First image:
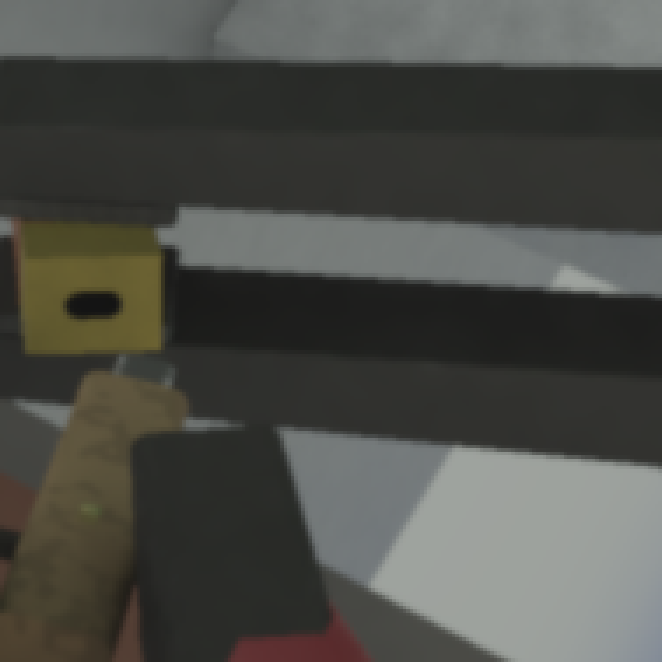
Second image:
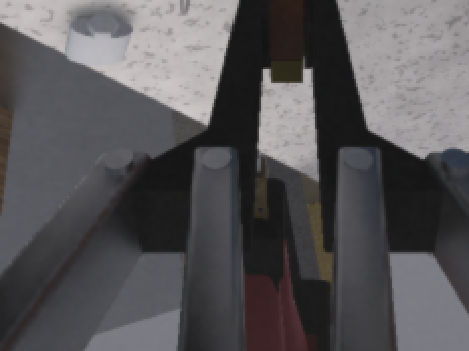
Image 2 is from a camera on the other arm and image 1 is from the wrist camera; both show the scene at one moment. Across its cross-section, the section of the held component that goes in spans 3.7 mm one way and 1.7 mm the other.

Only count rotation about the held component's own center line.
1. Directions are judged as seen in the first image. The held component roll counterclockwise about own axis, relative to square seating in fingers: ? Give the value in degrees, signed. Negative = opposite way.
-12
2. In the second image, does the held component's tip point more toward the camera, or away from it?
toward
